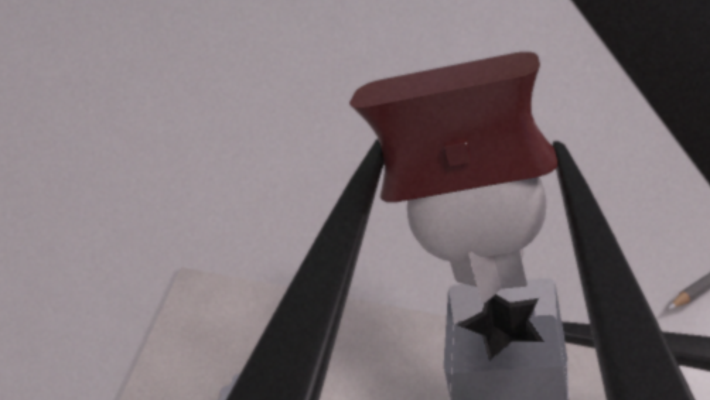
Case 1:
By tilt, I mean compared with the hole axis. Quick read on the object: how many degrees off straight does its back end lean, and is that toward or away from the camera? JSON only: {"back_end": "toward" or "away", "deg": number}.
{"back_end": "away", "deg": 4}
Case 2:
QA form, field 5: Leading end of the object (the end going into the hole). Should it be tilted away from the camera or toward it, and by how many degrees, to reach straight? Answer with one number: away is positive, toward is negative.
4°
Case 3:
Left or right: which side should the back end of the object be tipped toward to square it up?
Right
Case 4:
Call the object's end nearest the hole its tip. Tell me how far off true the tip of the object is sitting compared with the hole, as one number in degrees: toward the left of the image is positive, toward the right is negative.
-6°
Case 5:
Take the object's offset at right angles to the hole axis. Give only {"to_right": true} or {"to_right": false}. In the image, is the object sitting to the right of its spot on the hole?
{"to_right": false}
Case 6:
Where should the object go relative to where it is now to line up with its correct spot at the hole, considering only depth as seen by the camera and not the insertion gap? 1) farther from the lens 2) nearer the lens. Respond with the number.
2
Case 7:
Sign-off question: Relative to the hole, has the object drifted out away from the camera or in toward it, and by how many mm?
Out away from the camera, 4 mm
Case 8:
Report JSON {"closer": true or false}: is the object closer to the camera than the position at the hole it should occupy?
{"closer": false}
